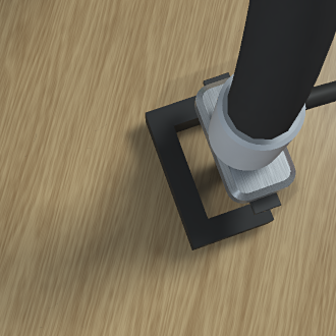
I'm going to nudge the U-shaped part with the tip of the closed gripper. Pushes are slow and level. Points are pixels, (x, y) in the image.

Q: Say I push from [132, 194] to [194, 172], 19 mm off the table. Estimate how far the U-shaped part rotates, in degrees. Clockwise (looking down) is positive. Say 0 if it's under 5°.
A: 0
